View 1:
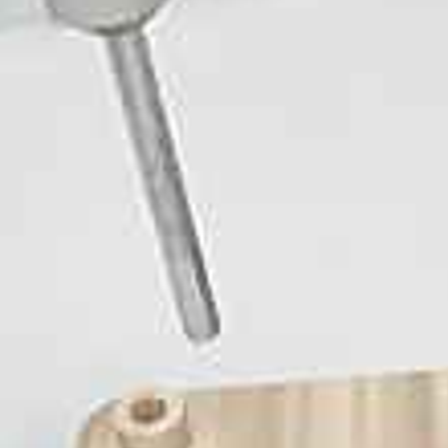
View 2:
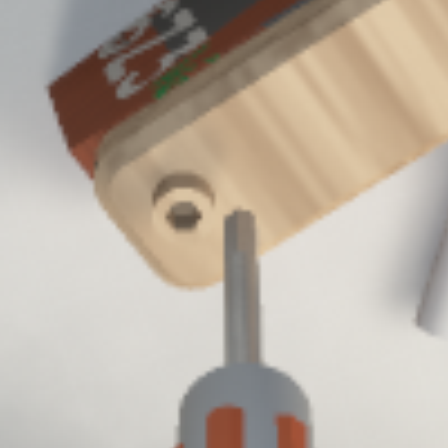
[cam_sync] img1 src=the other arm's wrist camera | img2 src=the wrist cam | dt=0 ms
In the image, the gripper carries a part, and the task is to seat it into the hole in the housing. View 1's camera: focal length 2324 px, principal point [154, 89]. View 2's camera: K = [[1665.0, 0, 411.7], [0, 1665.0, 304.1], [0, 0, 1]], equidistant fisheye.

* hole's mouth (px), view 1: [148, 410]
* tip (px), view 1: [203, 334]
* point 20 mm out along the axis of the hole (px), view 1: [107, 246]
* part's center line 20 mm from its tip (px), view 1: [157, 159]
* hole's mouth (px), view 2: [183, 216]
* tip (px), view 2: [240, 221]
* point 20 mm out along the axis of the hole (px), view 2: [186, 305]
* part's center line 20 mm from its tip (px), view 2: [242, 317]
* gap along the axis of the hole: 9.0 mm
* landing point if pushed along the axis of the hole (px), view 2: [237, 185]
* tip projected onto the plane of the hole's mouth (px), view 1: [220, 406]
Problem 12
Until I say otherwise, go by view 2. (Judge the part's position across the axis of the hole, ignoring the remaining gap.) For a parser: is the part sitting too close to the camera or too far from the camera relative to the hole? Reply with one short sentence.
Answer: It is too close to the camera.
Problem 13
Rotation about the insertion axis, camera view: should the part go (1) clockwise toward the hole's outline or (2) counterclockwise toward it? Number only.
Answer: 2
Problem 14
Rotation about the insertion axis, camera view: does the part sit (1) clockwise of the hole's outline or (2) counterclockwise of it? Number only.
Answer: 1
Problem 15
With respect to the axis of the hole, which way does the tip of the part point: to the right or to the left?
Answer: right
